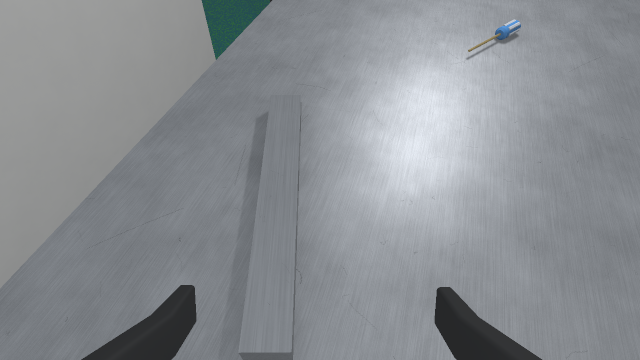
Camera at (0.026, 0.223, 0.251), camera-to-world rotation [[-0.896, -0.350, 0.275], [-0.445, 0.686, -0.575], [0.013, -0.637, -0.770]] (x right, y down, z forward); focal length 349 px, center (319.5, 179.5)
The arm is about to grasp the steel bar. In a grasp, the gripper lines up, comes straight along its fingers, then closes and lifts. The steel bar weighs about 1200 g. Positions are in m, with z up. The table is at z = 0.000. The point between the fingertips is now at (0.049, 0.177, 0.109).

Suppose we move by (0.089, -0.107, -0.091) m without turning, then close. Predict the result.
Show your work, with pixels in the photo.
Open fingertips: (222, 184) and (336, 186)
Their height above the table: 0.017 m
Way in: clear.
The fingers overlap it by 0.013 m from their tips.
Width at the pads: 0.032 m
Once gripped, the pads press on it head-on.
Weight: about 1200 g
Center of mass: (279, 194)
The pads can hold that.
Answer: It's held firmly, and lifts cleanly.
